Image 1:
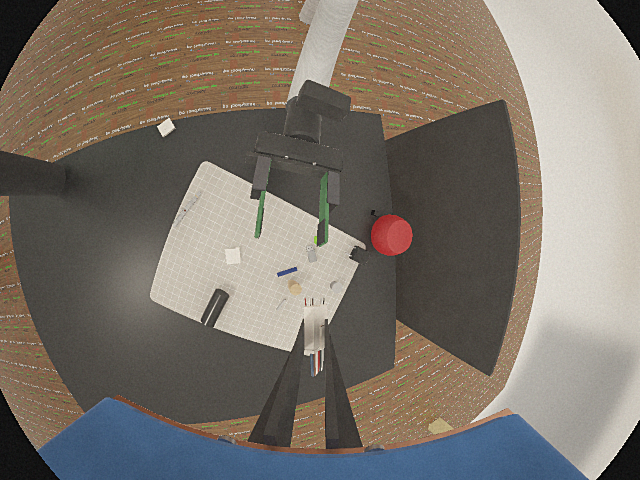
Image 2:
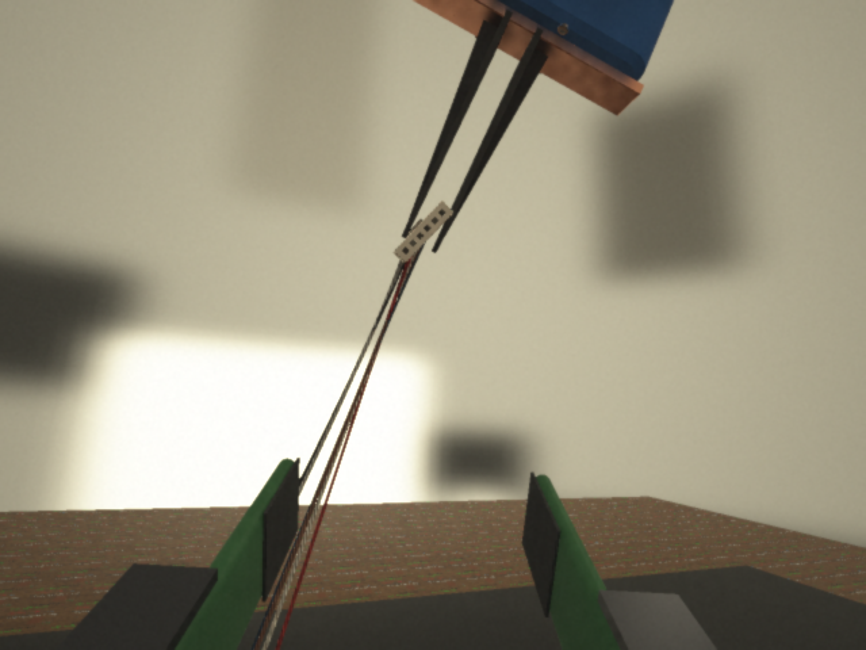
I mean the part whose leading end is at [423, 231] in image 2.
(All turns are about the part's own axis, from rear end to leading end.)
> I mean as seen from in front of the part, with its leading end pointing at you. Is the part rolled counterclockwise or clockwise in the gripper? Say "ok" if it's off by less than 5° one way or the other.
clockwise
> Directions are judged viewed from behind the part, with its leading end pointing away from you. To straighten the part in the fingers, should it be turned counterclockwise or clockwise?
clockwise
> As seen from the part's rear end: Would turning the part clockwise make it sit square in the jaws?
yes
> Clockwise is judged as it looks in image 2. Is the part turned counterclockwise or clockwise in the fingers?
clockwise
